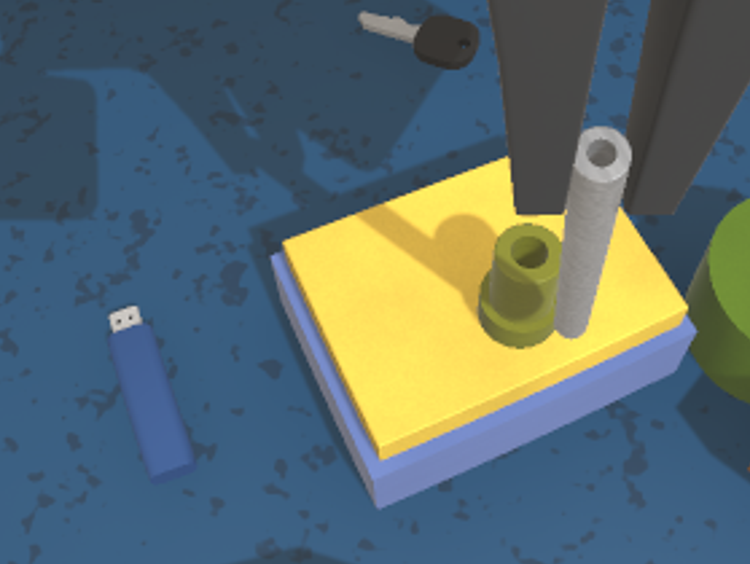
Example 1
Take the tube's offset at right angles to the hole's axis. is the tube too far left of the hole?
no

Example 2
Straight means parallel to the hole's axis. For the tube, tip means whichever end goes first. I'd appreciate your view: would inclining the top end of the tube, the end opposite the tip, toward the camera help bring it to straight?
No

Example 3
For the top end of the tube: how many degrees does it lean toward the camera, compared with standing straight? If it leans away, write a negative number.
+16.0°

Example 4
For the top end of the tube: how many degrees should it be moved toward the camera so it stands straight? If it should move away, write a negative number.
-16.0°

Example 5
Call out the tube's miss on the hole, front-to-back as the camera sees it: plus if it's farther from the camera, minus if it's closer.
-15.2 mm

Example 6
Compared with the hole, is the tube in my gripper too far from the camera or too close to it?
It's too close to the camera.

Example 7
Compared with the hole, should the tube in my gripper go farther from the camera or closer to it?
It should go farther from the camera.

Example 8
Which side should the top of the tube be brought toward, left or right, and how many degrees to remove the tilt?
Right, 2.2°

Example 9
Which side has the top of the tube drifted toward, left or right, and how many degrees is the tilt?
Left, 2.2°

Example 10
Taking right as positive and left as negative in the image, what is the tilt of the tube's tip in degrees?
2.2°
